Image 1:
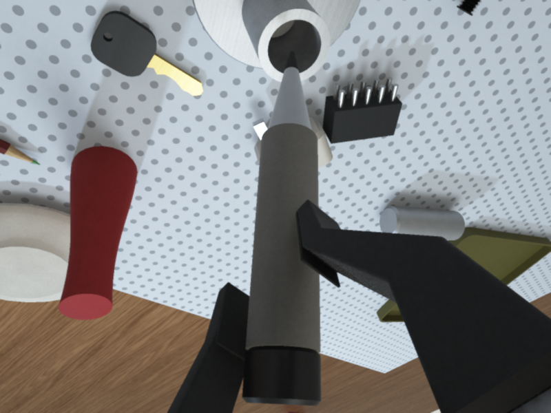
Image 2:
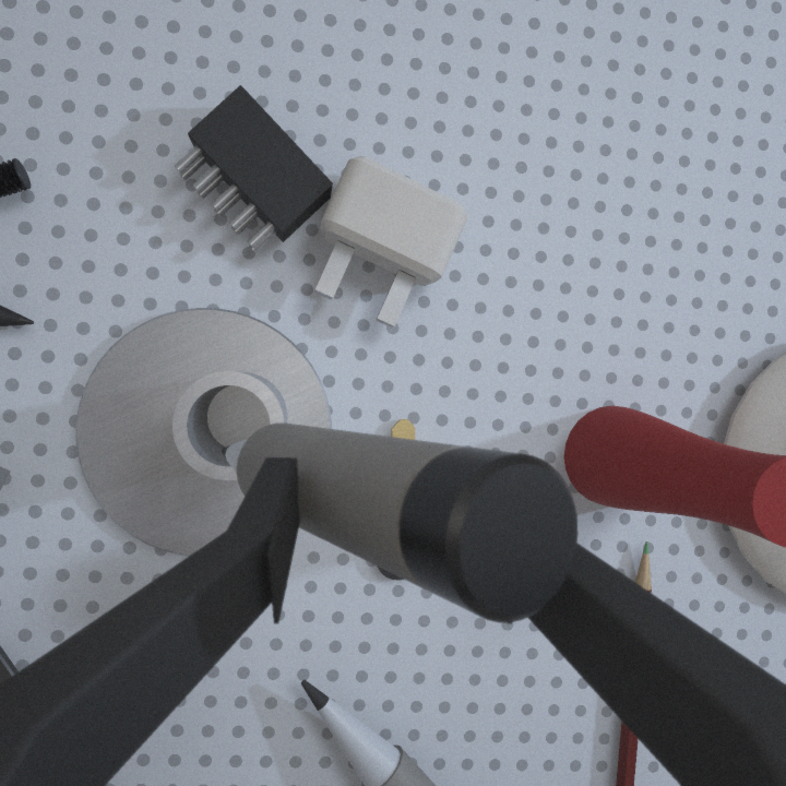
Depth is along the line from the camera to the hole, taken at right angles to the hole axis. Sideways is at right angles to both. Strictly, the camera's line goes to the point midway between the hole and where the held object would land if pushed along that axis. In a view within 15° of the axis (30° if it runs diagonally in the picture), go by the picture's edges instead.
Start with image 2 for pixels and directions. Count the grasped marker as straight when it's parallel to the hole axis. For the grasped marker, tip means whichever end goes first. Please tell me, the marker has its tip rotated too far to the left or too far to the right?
Too far to the left.
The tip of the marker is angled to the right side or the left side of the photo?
It is angled to the left side.
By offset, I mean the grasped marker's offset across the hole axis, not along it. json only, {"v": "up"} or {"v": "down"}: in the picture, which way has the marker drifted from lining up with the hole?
{"v": "down"}
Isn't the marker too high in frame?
No
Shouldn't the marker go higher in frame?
Yes
